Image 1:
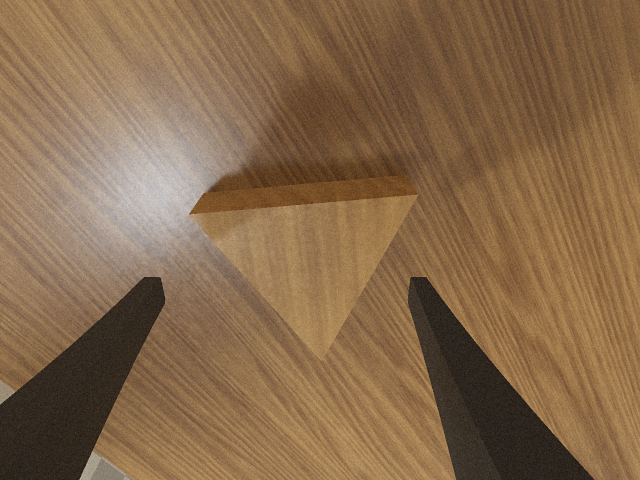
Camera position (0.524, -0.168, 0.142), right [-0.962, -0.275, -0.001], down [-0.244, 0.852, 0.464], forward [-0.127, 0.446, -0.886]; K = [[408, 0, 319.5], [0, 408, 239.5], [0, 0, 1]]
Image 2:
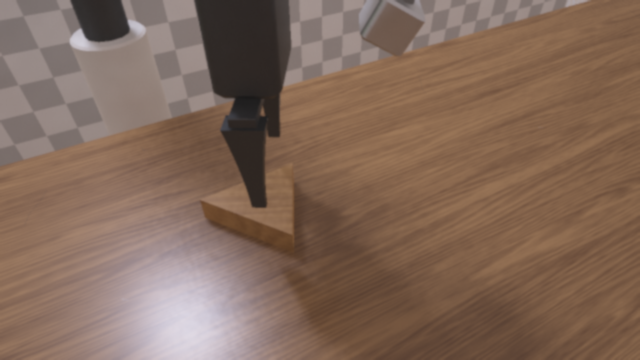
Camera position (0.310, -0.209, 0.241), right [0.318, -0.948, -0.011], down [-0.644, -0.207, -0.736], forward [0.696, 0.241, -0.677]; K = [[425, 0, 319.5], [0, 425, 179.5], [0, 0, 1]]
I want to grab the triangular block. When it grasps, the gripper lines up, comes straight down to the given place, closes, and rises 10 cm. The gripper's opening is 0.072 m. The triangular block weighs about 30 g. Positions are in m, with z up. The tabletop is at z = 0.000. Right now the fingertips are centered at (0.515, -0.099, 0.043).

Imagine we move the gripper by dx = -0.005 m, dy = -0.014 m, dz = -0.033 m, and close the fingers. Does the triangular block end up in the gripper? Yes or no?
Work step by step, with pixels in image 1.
Open fingertips: (212, 207) and (417, 207)
Their height above the table: 0.010 m
Way in: a finger hits the triangular block at (195, 213).
Answer: No
